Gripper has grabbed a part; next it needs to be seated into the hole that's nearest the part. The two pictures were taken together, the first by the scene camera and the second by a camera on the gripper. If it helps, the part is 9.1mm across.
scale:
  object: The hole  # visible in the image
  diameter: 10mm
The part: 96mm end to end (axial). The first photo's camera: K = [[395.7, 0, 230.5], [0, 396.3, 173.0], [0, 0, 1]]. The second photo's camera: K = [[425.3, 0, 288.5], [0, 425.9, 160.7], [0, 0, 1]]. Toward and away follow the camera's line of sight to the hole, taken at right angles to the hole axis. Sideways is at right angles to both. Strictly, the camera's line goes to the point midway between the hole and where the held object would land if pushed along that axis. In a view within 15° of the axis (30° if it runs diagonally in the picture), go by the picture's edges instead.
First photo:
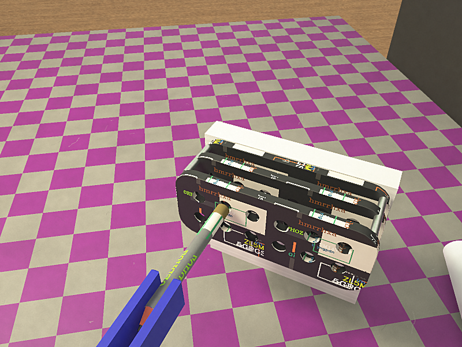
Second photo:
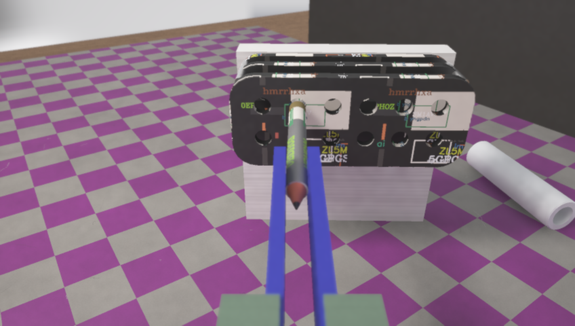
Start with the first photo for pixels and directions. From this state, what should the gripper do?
It's lined up and straight, so push it straight in.
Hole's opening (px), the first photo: (224, 206)
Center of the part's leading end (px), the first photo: (223, 208)
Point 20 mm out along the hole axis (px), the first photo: (210, 226)
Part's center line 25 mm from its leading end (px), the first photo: (205, 233)
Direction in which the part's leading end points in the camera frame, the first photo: [0.44, -0.58, 0.68]
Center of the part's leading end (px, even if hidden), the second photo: (297, 107)
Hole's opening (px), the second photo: (297, 106)
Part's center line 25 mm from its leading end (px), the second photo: (297, 126)
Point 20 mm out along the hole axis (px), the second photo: (297, 121)
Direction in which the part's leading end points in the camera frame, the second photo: [0.02, -0.50, 0.87]
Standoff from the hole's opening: 1.4 mm
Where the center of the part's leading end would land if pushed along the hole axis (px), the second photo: (297, 107)
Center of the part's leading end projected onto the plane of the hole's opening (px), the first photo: (224, 206)
